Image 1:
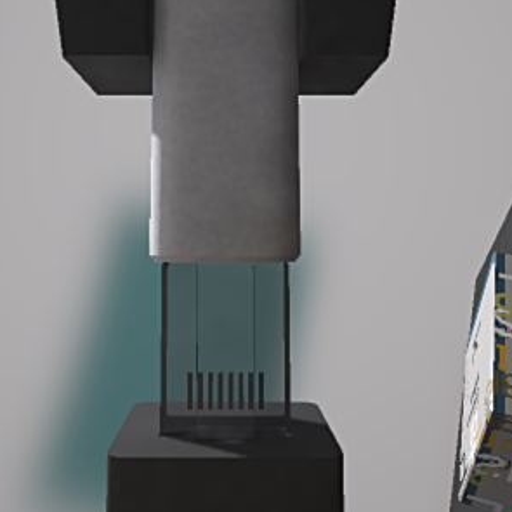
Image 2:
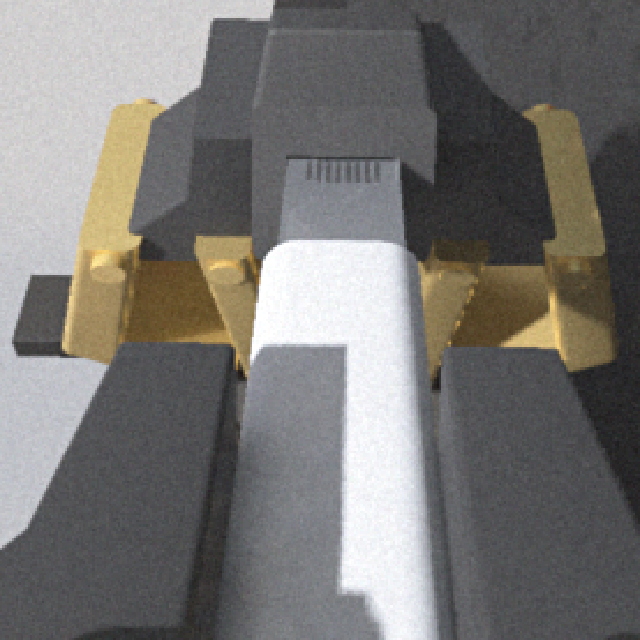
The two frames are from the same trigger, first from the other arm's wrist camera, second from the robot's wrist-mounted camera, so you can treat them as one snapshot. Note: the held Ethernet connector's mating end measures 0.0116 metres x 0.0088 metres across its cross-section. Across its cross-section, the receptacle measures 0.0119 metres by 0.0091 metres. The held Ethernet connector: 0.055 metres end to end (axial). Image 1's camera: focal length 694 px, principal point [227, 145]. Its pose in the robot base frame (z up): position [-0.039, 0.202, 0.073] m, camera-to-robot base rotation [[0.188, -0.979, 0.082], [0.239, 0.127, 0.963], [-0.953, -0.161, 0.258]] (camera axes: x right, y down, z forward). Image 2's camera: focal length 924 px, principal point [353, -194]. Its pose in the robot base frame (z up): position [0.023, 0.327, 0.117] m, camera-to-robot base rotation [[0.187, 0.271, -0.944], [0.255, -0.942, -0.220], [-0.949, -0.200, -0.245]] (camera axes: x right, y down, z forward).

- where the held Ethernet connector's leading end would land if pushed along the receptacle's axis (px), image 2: [342, 185]
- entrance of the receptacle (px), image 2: [342, 185]
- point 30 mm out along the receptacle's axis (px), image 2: [338, 439]
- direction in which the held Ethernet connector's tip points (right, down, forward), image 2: [0.00, -0.23, 0.97]
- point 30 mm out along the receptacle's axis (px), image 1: [225, 108]
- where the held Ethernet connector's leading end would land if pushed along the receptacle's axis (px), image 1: [225, 425]
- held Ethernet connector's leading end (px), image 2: [342, 186]
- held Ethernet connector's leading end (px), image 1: [225, 423]
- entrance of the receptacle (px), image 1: [225, 425]
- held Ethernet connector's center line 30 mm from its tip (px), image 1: [225, 106]
